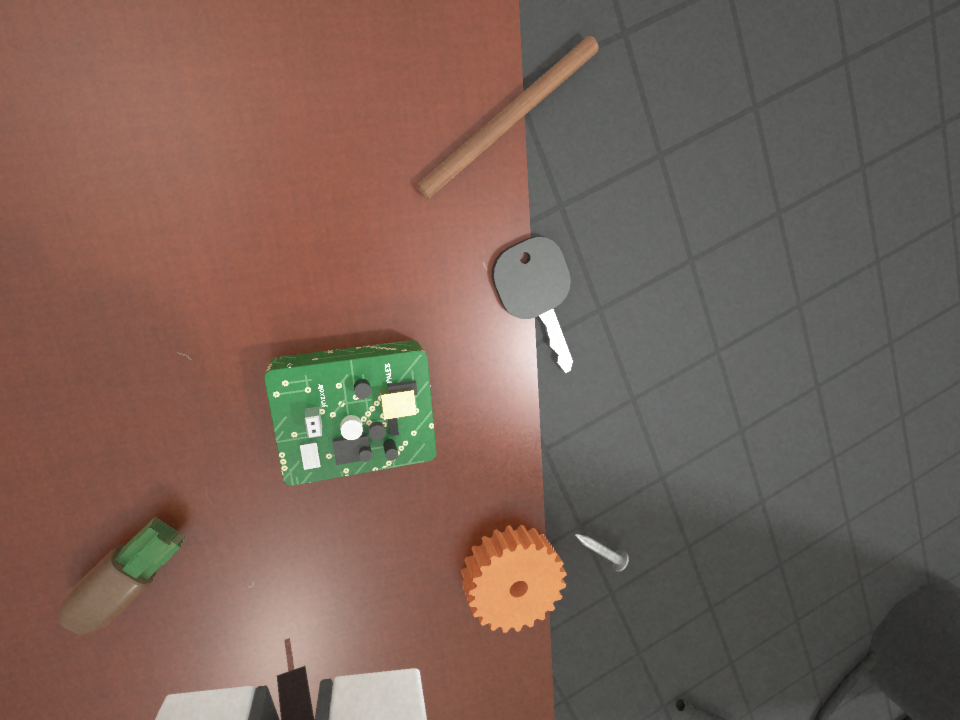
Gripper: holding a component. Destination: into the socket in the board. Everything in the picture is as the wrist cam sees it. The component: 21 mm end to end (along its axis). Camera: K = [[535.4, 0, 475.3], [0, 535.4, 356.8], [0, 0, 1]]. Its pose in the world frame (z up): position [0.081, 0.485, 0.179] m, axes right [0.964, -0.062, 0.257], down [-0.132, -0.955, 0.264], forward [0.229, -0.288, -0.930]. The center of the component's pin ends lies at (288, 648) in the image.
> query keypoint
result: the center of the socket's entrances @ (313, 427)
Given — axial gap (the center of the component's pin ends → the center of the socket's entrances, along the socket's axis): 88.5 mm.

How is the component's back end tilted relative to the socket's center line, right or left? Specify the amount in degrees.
9° right
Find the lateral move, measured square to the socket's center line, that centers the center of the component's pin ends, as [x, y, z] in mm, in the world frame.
[0.8, -2.9, 0.0]
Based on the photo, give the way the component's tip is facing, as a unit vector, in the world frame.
[-0.16, -0.02, -0.99]
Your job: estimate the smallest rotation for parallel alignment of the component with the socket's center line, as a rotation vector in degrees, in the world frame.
[1, -9, 0]
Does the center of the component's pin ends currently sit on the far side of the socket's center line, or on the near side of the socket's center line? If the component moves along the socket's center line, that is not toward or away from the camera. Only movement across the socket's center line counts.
near side
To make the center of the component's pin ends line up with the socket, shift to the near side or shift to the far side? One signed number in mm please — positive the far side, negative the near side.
3
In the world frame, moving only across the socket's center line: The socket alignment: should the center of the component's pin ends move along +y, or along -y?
-y
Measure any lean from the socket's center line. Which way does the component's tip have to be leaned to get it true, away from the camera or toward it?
Toward
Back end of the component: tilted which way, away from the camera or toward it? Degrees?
Toward the camera, 3°
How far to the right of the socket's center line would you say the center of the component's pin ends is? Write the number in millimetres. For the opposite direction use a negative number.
-1
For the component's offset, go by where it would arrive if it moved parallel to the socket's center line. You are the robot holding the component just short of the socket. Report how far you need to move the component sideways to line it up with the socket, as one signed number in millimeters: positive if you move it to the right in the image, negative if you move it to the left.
+1 mm
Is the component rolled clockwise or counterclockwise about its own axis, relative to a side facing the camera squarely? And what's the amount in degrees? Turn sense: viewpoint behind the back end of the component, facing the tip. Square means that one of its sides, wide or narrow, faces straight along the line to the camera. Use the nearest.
1° counterclockwise
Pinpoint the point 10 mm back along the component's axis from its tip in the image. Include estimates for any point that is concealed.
(296, 704)
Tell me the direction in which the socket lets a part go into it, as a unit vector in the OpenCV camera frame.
[-0.26, -0.26, 0.93]
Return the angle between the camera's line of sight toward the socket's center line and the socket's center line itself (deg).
23
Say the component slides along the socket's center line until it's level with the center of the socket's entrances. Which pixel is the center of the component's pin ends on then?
(309, 418)
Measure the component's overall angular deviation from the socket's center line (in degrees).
9
